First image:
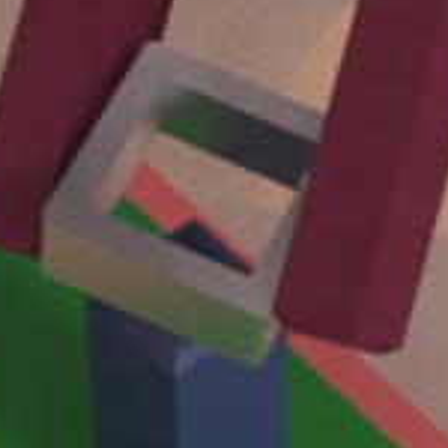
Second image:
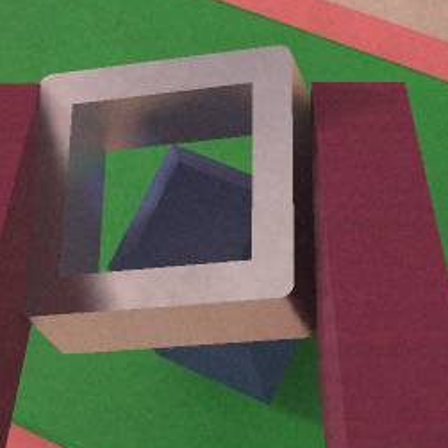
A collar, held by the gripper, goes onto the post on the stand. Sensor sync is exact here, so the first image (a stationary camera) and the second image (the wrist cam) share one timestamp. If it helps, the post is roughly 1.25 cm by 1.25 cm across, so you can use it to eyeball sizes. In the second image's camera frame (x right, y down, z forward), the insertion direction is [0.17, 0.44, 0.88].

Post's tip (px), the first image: (185, 280)
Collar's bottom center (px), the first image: (198, 227)
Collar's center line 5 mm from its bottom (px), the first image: (203, 196)
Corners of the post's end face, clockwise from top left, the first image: (115, 276), (191, 226), (254, 284), (178, 335)
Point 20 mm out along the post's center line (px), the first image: (180, 125)
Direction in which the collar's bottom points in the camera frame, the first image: [-0.14, 0.63, 0.76]
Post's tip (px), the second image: (201, 223)
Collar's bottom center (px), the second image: (188, 223)
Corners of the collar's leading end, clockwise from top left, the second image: (74, 123), (313, 95), (318, 338), (57, 356)
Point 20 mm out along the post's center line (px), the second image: (166, 124)
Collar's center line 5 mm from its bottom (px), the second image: (169, 196)
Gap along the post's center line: 5.1 mm
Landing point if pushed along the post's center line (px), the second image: (196, 245)
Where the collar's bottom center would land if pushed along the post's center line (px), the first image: (199, 265)

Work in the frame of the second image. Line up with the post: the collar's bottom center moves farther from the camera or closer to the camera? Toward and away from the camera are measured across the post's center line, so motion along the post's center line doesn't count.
Farther

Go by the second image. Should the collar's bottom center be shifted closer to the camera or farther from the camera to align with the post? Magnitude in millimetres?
Farther, 1.7 mm

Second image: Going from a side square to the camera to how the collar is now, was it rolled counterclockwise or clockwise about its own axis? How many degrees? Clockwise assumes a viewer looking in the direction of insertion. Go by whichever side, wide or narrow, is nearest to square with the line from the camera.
Clockwise, 32°

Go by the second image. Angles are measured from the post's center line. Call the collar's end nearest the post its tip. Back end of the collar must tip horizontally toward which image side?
Right

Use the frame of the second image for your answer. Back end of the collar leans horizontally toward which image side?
Left

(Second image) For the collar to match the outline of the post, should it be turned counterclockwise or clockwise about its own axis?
Clockwise

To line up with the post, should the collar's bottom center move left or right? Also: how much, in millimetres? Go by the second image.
Right, 1.1 mm

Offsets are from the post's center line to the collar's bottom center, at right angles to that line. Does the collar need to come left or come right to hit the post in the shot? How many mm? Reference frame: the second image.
Right, 1.1 mm

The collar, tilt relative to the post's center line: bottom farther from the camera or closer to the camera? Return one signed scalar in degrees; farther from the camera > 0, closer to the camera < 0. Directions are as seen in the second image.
-7

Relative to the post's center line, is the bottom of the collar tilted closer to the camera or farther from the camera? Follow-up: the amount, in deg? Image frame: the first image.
Farther, 8°

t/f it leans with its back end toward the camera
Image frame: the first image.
true
